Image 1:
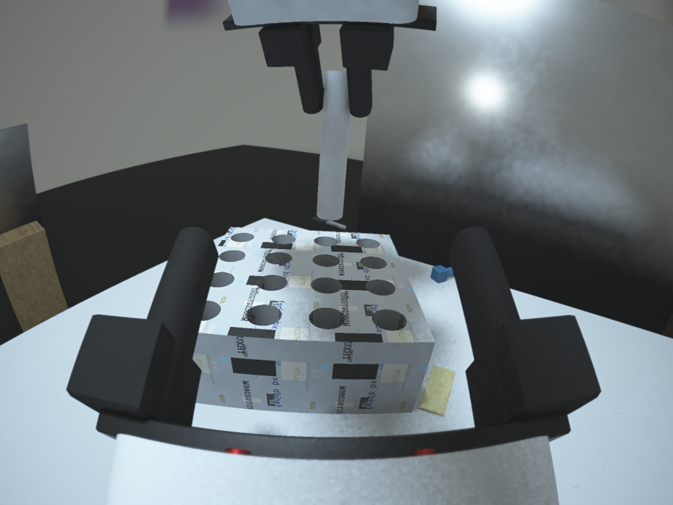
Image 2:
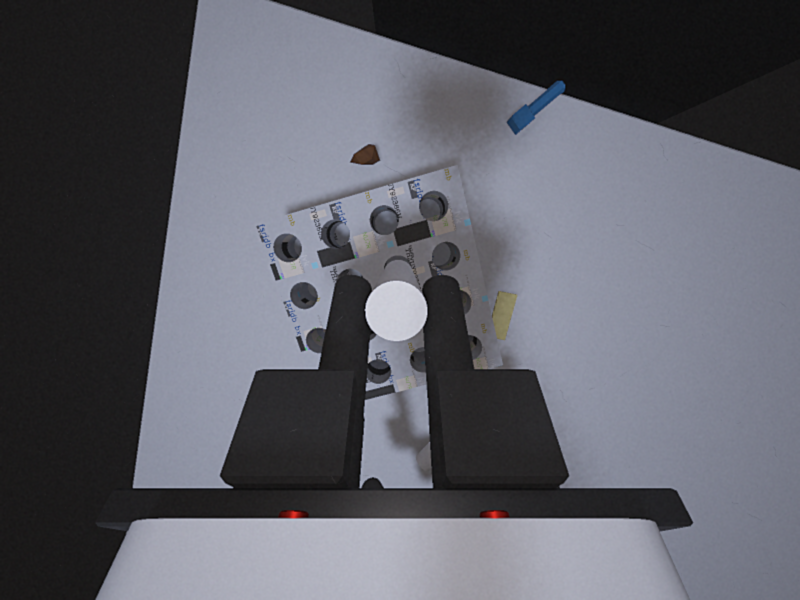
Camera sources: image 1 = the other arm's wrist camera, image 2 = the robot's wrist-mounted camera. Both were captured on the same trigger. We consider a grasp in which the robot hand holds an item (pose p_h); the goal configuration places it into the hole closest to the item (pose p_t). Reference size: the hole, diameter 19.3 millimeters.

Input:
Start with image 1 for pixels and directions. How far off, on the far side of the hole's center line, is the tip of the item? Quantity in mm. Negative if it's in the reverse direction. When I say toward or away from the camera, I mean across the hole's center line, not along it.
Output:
0
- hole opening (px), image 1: (326, 260)
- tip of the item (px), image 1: (329, 216)
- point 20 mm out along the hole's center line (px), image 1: (327, 234)
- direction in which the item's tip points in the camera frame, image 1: [-0.07, 0.90, 0.43]
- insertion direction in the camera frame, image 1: [-0.07, 0.90, 0.43]
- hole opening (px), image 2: (397, 269)
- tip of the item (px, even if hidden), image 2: (398, 274)
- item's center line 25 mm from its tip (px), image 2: (397, 280)
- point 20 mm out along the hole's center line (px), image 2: (397, 272)
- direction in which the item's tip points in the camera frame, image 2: [0.00, -0.19, 0.98]
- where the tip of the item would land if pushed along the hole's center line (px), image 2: (398, 269)
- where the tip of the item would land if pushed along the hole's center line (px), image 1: (326, 260)
